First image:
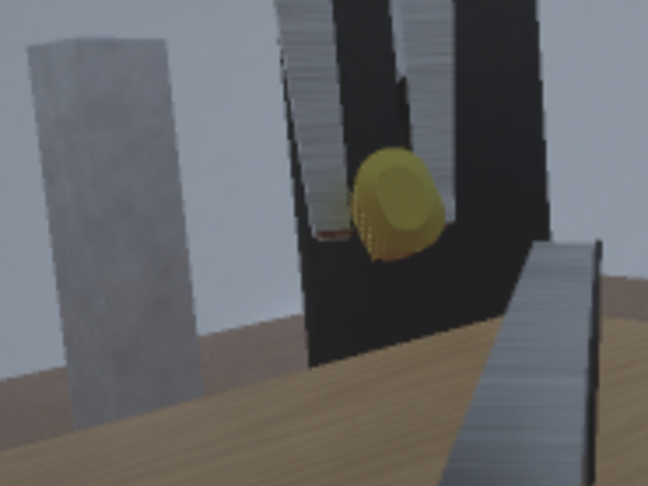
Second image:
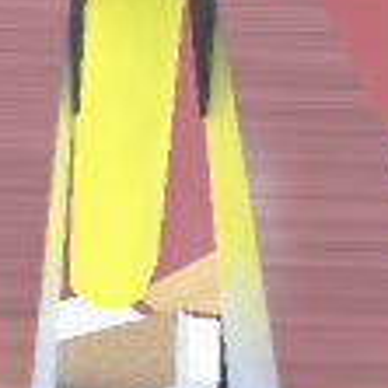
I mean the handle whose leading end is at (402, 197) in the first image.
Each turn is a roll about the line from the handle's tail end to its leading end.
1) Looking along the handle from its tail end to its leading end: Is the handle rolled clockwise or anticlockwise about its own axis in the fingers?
Clockwise
